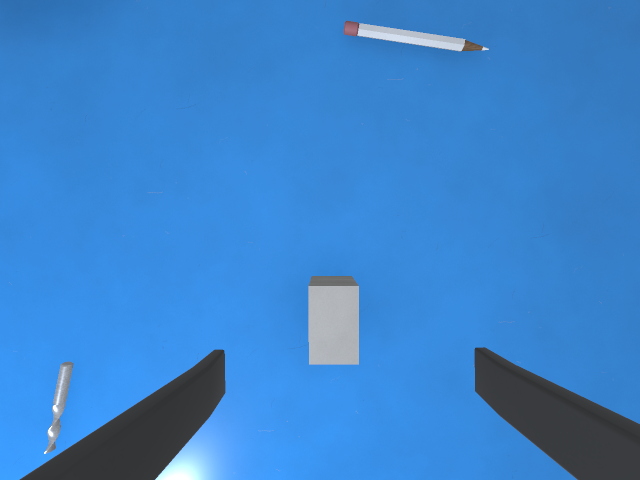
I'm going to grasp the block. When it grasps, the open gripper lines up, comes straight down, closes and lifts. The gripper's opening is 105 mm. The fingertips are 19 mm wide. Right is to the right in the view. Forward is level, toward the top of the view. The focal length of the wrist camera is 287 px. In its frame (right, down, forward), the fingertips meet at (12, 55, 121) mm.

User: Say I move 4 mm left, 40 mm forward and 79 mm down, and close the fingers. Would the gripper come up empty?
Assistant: Yes
